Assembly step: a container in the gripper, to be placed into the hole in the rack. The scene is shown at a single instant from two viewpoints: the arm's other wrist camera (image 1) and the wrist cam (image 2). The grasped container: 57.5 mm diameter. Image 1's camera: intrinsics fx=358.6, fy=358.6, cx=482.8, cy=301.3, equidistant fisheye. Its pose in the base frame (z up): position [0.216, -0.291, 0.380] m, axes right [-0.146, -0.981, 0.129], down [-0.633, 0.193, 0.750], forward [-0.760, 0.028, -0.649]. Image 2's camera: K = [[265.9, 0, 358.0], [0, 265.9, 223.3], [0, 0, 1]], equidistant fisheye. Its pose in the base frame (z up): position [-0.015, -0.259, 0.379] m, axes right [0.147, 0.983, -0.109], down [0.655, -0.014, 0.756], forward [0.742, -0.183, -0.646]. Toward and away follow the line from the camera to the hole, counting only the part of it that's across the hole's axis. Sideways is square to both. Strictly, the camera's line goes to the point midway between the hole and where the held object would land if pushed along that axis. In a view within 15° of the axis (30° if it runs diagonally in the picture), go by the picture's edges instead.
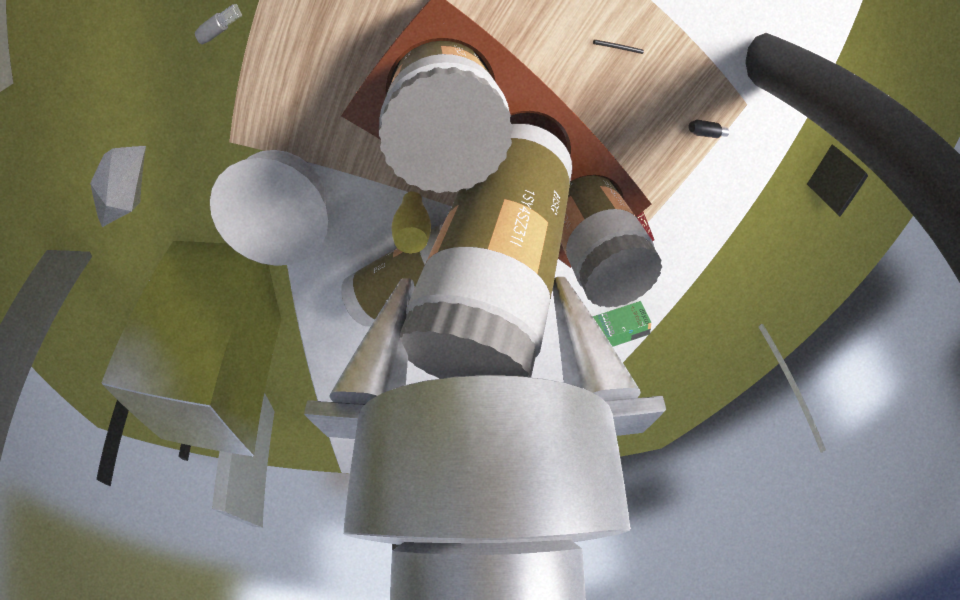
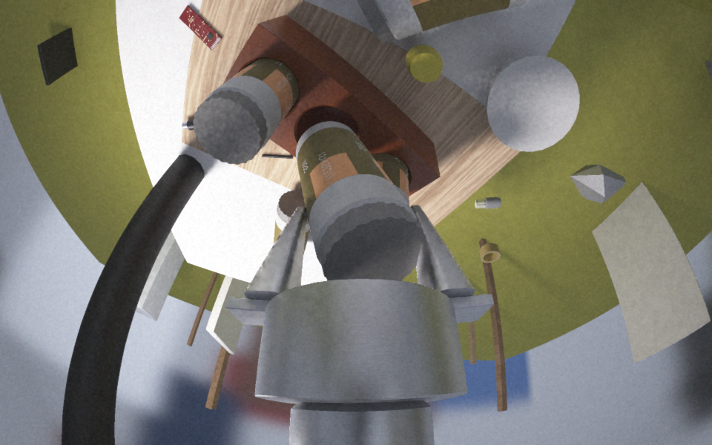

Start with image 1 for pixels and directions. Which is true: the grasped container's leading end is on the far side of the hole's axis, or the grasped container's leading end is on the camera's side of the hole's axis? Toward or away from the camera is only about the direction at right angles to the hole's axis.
Camera's side
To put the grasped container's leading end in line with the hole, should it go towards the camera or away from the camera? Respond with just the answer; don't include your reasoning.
Away
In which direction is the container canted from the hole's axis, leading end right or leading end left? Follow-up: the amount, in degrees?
Right, 24°
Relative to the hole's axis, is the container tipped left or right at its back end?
Left
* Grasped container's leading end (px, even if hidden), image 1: (525, 162)
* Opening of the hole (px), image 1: (524, 155)
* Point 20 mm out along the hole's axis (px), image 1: (532, 169)
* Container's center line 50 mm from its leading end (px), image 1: (508, 217)
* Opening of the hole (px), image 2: (326, 135)
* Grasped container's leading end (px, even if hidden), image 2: (327, 151)
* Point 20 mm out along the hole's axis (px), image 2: (322, 146)
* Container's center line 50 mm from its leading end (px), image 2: (339, 178)
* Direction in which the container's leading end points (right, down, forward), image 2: [-0.27, -0.62, 0.74]
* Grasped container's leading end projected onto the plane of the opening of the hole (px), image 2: (331, 139)
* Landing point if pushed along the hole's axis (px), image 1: (518, 149)
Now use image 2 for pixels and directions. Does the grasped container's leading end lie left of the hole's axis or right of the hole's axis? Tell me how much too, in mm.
Right, 5.9 mm
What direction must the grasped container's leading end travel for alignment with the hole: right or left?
Left
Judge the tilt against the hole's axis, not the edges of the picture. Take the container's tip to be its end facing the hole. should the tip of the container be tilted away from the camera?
no
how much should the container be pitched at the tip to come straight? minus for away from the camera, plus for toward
+17°
